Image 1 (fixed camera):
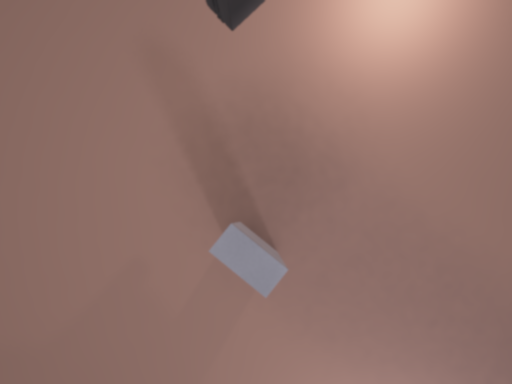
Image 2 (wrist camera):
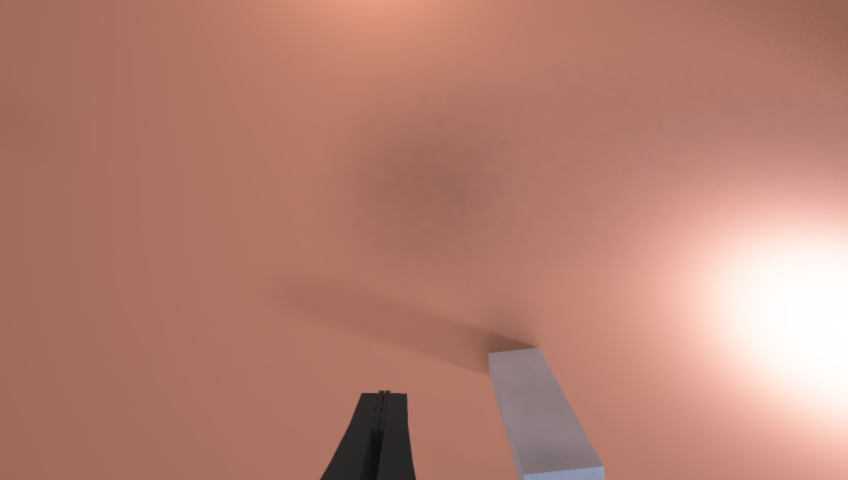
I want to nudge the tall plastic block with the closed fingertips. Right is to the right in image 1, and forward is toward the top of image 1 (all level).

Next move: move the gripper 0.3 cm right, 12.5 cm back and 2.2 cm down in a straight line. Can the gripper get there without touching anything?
Yes
